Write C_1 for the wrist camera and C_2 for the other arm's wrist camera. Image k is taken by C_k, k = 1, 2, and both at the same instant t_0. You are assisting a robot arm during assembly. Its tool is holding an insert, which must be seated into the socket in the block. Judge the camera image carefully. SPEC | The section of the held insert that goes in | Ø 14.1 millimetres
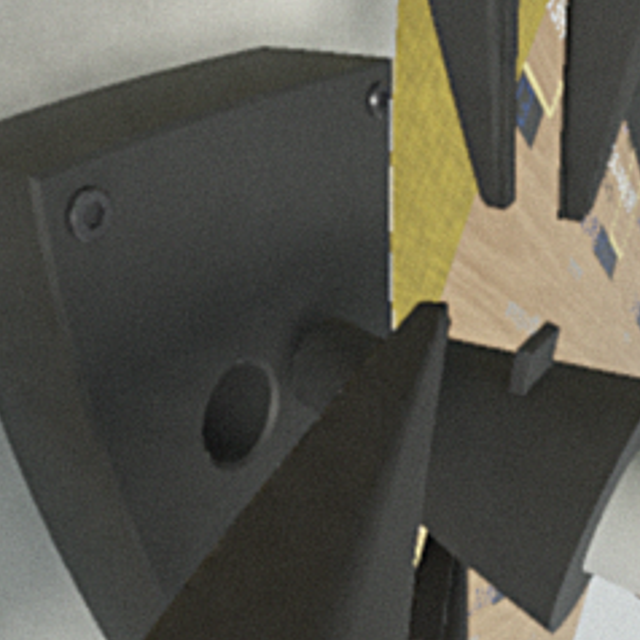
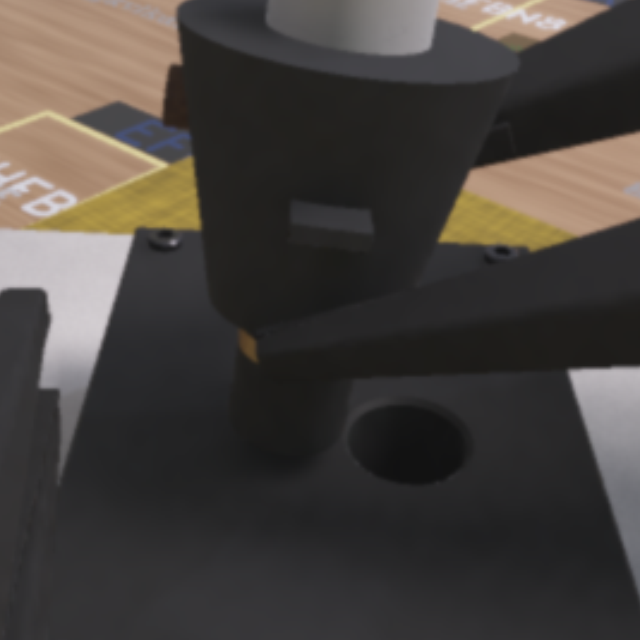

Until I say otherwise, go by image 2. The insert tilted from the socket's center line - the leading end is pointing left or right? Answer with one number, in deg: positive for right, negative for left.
-5

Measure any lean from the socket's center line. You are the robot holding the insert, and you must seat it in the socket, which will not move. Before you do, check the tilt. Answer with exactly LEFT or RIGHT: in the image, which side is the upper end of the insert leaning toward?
RIGHT

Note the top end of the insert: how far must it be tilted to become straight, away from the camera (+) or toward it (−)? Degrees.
-7°

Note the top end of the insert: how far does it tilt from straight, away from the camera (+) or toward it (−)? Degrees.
7°

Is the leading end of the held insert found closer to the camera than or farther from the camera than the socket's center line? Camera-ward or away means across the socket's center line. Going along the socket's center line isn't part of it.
closer

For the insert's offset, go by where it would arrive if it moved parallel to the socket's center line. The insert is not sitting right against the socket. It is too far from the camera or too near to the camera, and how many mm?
Too near to the camera, by 2 mm.

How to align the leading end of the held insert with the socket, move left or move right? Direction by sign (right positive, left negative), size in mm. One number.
15
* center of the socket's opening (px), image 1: (242, 415)
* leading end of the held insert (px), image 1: (319, 359)
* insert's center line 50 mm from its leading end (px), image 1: (629, 517)
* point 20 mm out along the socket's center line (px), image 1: (362, 463)
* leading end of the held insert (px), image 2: (286, 422)
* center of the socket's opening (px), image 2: (407, 438)
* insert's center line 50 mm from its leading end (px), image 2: (351, 10)
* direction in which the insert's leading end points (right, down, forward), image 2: [-0.14, 0.91, 0.38]
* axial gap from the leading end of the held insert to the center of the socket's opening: 3 mm
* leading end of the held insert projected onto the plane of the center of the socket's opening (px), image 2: (285, 439)
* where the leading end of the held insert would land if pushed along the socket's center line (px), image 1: (304, 354)

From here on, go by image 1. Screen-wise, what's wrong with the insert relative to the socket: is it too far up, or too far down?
It's too far up on the screen.

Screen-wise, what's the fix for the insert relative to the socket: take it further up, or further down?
Take it further down on the screen.

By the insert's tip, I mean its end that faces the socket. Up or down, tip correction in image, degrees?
Down 9°
